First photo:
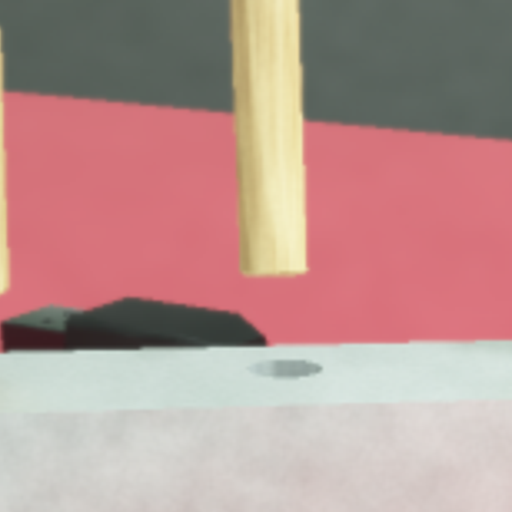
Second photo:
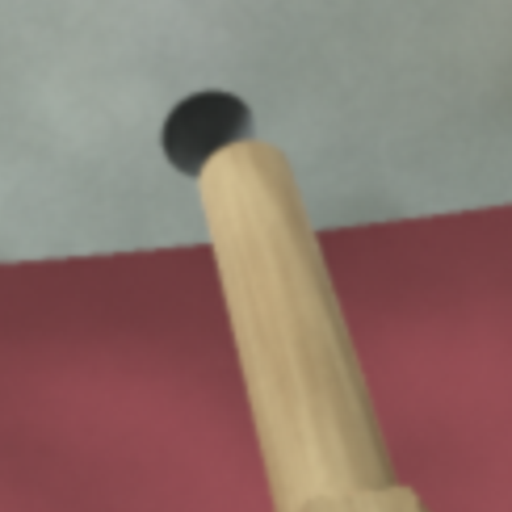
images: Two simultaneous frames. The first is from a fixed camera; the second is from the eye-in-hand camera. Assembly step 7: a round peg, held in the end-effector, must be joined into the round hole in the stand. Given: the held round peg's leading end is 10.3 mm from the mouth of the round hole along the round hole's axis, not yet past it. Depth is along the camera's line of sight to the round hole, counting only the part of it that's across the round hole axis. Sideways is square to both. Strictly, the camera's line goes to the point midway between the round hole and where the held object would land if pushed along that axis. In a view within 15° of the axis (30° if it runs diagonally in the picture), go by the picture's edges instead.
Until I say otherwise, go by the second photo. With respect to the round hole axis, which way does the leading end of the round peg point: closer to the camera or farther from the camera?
closer
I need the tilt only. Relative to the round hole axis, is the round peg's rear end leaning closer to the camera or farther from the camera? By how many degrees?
10.7° farther
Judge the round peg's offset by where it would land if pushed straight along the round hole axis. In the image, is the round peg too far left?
No
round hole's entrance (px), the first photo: (285, 368)
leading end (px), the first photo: (273, 274)
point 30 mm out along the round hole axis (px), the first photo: (283, 83)
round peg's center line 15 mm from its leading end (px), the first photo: (268, 128)
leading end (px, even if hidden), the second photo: (244, 176)
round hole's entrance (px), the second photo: (209, 135)
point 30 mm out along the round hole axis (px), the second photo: (275, 321)
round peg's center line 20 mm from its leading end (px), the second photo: (297, 358)
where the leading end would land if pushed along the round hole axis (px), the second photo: (224, 124)
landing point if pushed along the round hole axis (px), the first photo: (274, 370)
